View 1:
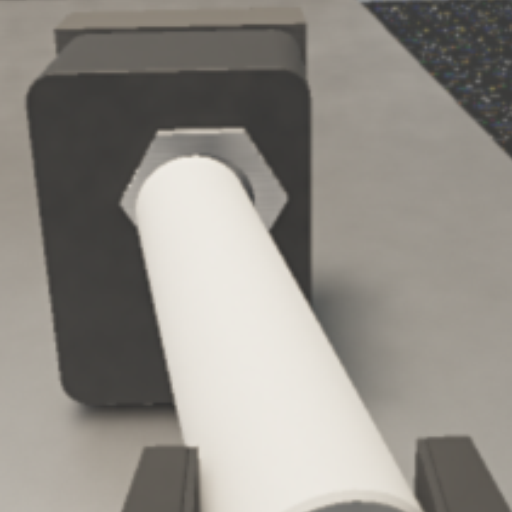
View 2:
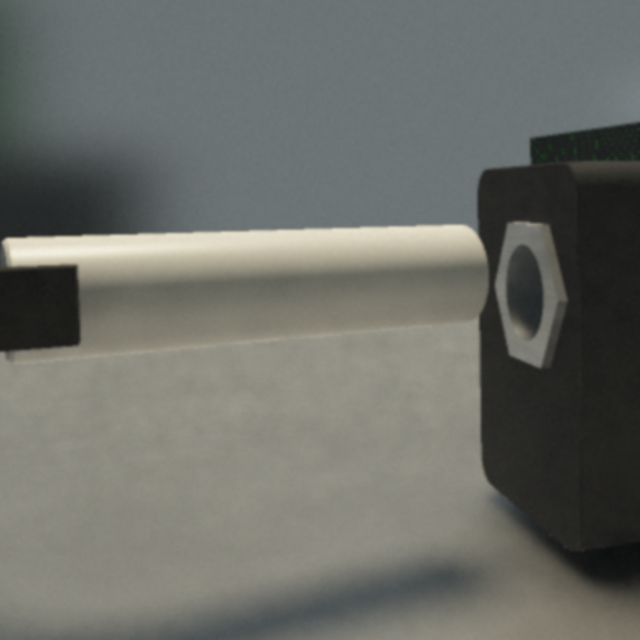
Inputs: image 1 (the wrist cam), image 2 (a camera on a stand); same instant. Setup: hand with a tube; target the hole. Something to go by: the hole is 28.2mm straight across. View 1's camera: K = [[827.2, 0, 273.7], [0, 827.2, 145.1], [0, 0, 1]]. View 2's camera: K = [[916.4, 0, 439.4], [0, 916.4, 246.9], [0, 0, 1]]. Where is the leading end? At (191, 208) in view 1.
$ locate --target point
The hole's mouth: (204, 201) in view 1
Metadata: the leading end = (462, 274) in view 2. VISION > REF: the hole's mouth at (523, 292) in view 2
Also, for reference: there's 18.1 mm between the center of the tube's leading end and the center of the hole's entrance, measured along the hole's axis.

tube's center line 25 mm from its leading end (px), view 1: (207, 252)
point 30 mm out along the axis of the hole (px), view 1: (197, 251)
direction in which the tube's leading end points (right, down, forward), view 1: [-0.24, -0.32, 0.92]
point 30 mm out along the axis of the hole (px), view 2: (424, 298)
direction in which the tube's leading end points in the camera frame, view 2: [0.87, -0.04, 0.50]
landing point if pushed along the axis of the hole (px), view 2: (520, 271)
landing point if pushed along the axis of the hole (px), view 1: (195, 181)

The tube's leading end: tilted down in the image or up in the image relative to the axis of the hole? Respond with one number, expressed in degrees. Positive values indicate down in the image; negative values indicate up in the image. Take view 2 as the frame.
-0.9

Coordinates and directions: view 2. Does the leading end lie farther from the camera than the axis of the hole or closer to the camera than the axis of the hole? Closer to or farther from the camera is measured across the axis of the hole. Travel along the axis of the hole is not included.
farther

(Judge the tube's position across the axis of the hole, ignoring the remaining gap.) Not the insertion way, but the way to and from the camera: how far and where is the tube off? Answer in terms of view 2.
1.3 mm too far from the camera

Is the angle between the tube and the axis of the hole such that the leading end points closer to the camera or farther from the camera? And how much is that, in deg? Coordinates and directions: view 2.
12.2 deg farther

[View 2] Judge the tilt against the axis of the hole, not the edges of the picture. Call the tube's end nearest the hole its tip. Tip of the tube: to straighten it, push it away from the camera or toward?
Toward
